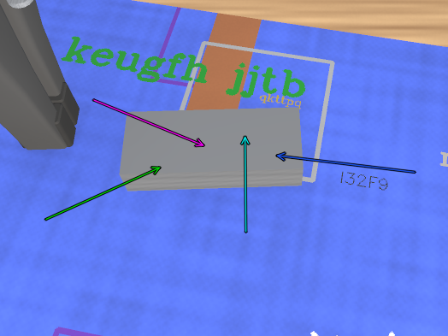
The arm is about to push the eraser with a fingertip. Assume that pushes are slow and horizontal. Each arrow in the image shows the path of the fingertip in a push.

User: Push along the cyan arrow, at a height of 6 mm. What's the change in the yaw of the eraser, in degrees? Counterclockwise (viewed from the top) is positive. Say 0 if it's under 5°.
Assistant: 38
